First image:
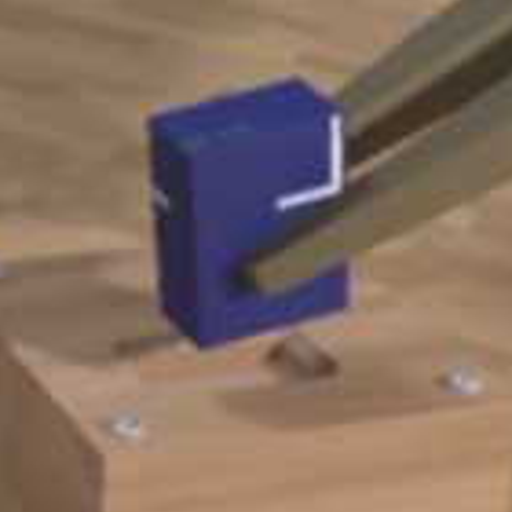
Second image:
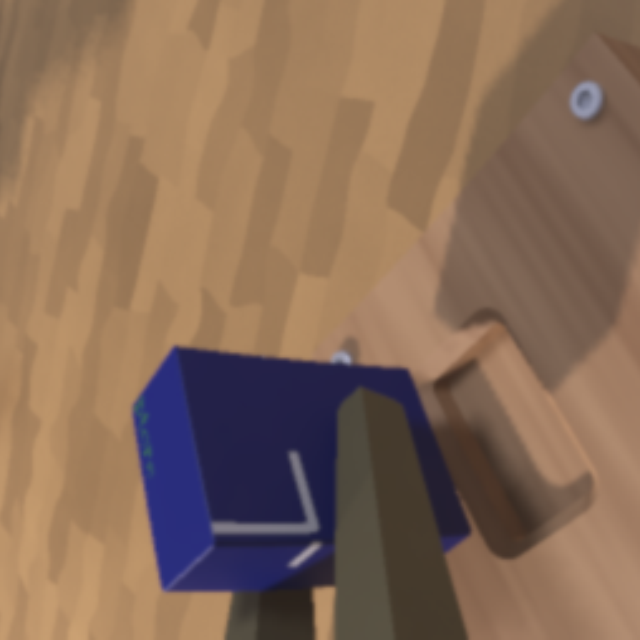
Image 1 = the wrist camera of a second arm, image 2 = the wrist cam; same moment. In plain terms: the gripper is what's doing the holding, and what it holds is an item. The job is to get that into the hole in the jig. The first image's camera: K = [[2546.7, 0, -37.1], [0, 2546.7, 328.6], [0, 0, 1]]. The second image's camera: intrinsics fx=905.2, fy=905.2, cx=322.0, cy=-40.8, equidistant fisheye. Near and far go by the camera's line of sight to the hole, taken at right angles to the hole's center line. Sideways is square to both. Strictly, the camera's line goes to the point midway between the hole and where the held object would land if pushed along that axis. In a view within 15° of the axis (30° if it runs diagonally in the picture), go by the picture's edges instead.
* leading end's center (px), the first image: [253, 309]
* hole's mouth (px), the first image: [225, 357]
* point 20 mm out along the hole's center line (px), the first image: [237, 219]
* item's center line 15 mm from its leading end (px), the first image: [249, 208]
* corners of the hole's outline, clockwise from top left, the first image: [124, 345], [281, 326], [328, 369], [167, 390]
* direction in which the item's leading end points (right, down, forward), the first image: [0.10, 0.86, 0.50]
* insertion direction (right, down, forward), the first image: [-0.03, 0.91, 0.42]
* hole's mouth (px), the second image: [496, 434]
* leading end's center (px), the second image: [408, 474]
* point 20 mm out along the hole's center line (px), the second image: [364, 455]
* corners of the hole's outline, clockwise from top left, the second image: [418, 386], [488, 319], [587, 488], [502, 548]
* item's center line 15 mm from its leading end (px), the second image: [289, 474]
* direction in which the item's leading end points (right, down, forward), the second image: [0.85, 0.29, 0.44]
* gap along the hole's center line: 9.5 mm
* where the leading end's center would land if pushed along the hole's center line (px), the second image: [466, 463]
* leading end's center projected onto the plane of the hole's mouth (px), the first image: [248, 375]
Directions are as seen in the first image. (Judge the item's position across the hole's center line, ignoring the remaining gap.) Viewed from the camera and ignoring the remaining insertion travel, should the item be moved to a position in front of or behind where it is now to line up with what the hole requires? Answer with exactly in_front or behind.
behind
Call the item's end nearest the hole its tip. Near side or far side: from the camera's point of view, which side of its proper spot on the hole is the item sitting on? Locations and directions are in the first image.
Near side
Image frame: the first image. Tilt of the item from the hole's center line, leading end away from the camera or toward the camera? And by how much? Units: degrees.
6.6° away
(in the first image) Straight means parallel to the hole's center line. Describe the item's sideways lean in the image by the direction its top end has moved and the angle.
Left, 6.4°
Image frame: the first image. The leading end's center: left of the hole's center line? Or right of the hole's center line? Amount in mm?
3.1 mm right
